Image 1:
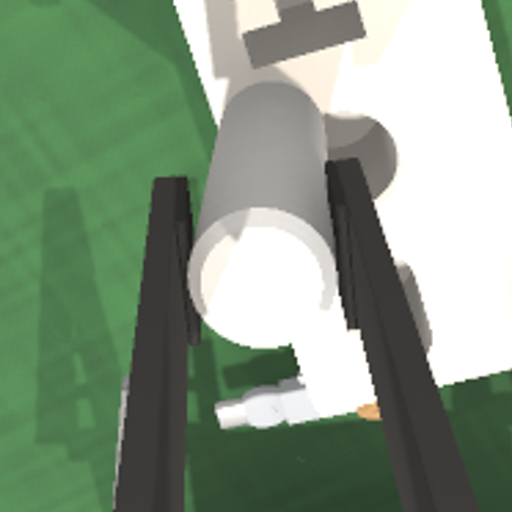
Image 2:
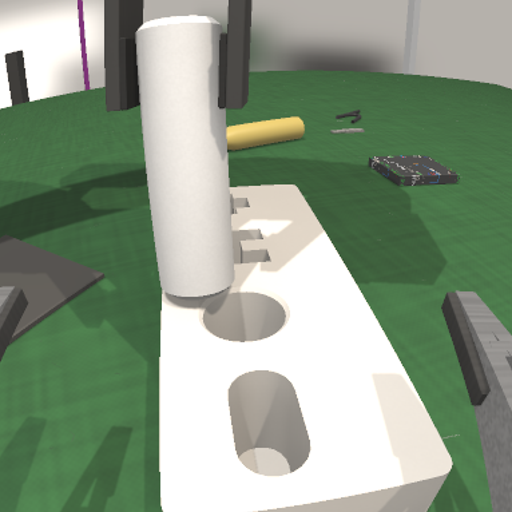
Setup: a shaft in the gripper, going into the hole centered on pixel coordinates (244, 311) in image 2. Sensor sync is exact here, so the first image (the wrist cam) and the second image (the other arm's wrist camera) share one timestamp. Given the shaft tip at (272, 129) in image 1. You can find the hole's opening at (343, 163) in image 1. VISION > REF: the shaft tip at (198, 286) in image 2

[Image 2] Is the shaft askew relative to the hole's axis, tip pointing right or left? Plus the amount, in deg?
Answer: Right, 1°
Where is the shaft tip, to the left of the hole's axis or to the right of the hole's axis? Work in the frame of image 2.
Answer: Left
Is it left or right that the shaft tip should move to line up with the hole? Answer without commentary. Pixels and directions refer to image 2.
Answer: Right
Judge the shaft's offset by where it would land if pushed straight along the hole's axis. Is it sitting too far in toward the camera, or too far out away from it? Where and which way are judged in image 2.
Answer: Too far out away from it
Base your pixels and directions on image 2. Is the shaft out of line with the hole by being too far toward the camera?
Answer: No
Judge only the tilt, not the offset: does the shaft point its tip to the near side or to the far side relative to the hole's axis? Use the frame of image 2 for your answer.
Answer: Near side
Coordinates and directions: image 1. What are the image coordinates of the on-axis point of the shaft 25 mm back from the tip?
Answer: (269, 171)
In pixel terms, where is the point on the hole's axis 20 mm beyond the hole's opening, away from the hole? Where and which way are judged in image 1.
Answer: (353, 211)
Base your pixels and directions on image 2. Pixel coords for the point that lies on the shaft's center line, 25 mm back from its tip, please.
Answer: (190, 201)
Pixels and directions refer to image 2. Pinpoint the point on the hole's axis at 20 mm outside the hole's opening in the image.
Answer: (242, 245)
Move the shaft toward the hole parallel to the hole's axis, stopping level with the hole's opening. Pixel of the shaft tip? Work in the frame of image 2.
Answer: (198, 290)
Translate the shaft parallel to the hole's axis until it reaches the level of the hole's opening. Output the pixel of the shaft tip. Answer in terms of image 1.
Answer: (271, 126)
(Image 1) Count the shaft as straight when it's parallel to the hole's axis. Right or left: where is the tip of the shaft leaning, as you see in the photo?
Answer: right
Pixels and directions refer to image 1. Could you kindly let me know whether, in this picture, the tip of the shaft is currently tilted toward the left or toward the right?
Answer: The tip is tilted toward the right.
